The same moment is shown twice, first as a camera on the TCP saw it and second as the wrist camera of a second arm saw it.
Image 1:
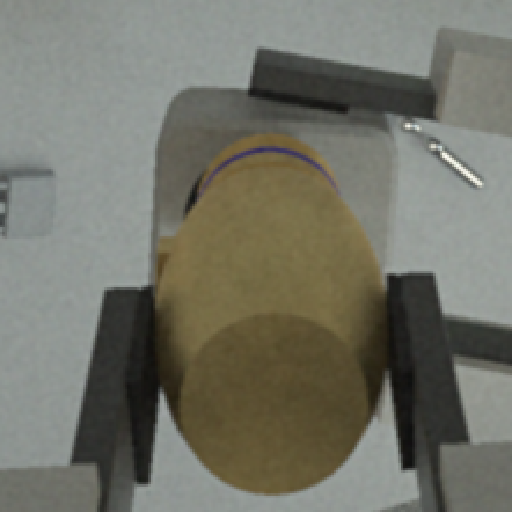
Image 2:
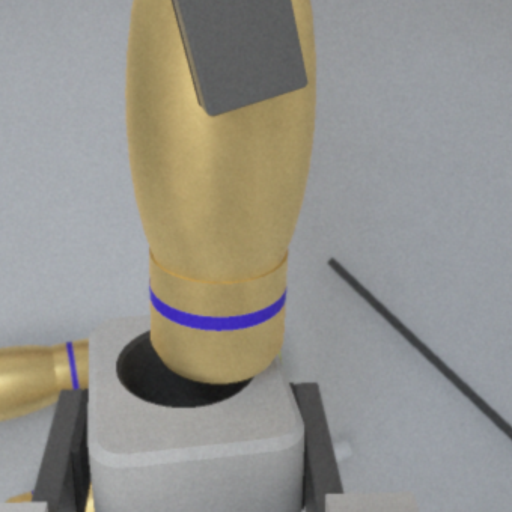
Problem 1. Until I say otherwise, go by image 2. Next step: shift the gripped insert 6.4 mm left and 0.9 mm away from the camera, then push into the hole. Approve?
Yes. It's already straight, so go ahead.
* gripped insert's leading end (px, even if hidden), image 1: [268, 199]
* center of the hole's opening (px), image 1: [258, 222]
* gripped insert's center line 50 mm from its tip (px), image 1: [271, 298]
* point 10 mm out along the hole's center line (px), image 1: [258, 240]
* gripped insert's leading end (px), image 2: [217, 346]
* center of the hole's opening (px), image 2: [186, 362]
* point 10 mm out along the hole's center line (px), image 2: [185, 321]
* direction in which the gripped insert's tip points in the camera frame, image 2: [-0.01, 0.93, 0.36]
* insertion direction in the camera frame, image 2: [0.02, 0.93, 0.36]
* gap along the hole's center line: 4.3 mm
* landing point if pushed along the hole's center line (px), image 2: [217, 363]
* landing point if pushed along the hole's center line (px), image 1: [268, 191]
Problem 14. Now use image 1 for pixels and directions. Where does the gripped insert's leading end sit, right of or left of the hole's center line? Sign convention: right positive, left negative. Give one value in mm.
1.9
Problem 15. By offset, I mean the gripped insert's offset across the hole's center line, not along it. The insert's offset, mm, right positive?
1.9 mm
